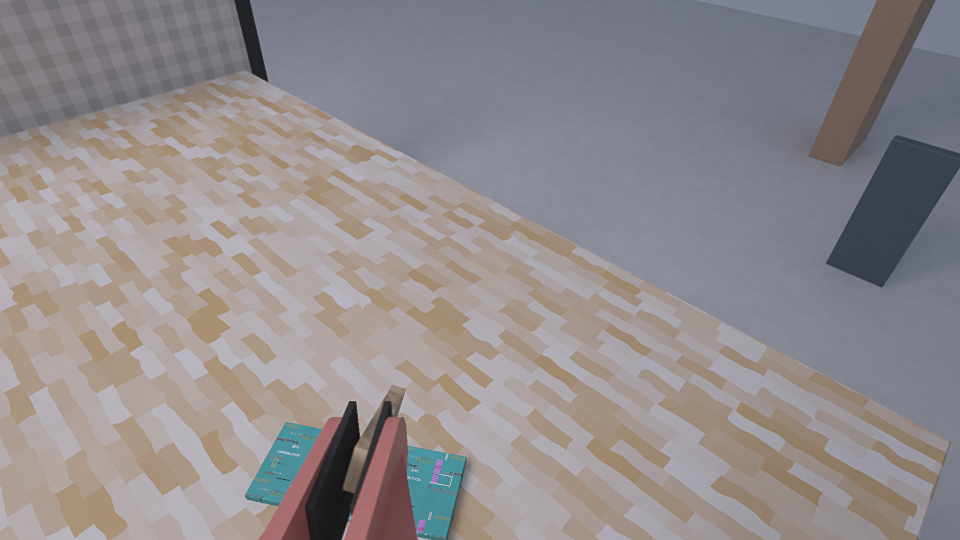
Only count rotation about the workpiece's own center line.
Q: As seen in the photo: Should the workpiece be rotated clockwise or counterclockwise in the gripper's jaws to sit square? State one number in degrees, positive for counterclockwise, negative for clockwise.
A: 18
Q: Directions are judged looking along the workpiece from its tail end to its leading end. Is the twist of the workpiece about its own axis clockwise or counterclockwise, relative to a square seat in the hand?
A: Clockwise
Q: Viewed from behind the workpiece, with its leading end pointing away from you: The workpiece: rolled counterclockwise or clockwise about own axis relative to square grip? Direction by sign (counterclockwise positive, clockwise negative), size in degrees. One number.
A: -18
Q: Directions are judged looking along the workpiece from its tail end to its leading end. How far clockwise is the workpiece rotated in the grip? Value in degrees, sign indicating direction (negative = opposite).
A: 18
